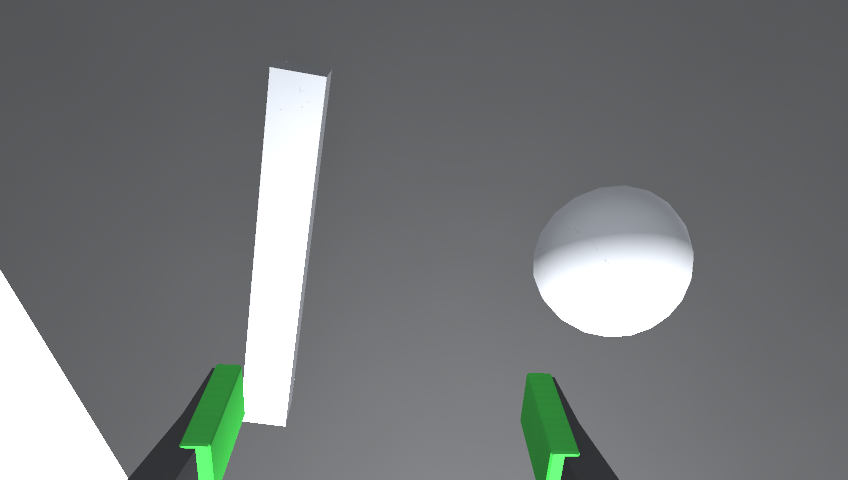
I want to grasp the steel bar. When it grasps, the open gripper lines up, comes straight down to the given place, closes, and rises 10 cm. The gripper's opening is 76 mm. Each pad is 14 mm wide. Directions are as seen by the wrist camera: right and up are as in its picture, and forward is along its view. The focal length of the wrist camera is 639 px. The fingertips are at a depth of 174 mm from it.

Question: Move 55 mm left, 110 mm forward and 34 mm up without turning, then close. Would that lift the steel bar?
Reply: Yes.

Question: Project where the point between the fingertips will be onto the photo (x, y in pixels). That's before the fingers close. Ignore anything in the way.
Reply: [276, 258]

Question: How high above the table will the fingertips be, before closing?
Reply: 15 mm

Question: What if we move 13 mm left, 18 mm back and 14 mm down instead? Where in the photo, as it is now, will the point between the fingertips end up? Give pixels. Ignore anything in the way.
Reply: [326, 469]

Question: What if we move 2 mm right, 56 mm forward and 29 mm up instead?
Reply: [400, 276]

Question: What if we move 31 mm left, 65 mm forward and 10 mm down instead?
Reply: [311, 379]

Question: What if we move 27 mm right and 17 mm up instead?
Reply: [485, 332]

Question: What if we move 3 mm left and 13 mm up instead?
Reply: [373, 346]

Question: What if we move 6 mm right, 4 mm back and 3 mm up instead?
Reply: [406, 385]

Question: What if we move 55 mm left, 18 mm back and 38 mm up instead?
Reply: [153, 255]

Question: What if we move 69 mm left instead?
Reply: [130, 393]
